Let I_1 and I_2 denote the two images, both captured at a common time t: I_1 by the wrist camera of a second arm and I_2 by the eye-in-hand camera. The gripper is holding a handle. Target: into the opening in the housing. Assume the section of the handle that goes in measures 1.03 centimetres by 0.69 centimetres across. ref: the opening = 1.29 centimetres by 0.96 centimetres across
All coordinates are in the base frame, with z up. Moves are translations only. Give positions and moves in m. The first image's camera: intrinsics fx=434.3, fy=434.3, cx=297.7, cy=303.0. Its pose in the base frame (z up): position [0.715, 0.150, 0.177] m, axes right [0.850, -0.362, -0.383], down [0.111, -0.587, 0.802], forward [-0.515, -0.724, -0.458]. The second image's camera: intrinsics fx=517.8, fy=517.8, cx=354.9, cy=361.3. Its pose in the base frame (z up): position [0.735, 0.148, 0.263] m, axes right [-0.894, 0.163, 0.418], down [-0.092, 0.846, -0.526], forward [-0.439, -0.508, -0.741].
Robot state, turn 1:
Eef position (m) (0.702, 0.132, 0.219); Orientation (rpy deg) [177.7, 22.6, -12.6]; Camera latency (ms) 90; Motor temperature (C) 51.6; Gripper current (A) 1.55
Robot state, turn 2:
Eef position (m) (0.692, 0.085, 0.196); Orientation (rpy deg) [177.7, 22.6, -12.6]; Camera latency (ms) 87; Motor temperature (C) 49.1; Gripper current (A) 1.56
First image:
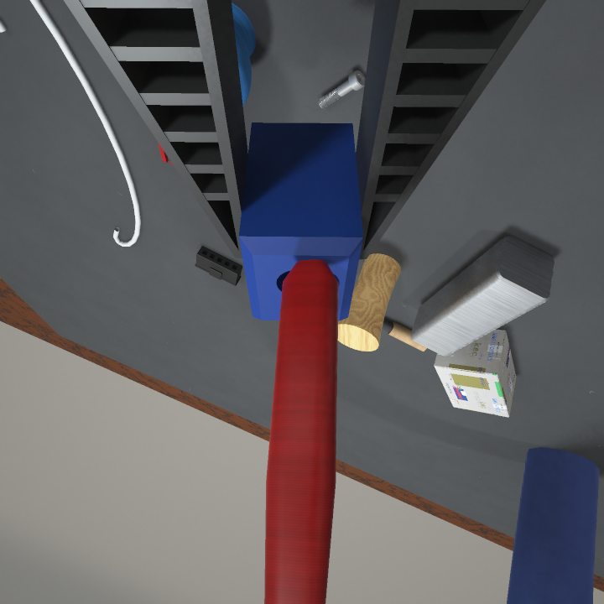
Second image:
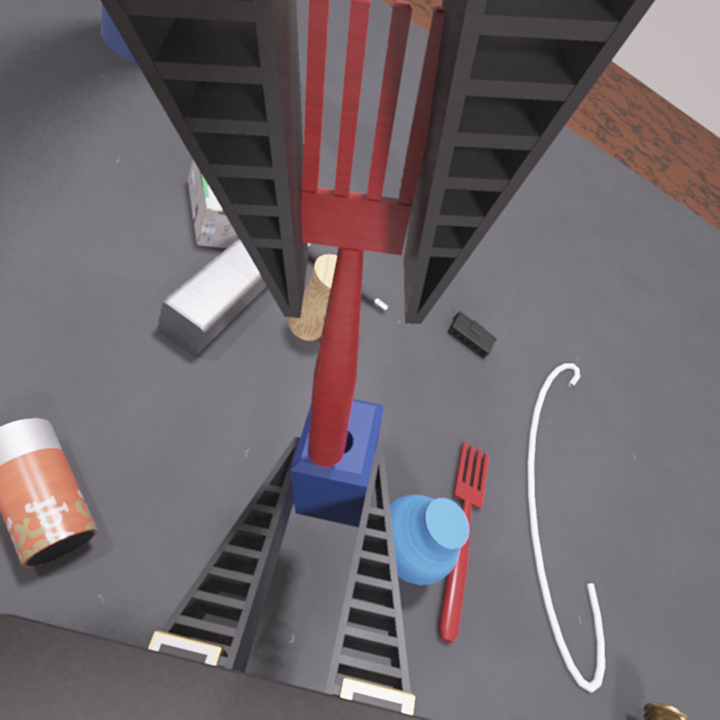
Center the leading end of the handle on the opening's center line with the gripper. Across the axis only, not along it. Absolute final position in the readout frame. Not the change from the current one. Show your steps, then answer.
Now at (0.692, 0.085, 0.196)
Move by (-0.003, -0.007, 0.001)
x: 0.692 - 0.003 = 0.689
y: 0.085 - 0.007 = 0.078
z: 0.196 + 0.001 = 0.197
=> (0.689, 0.078, 0.197)

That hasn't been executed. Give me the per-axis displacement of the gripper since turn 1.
(-0.010, -0.047, -0.023)
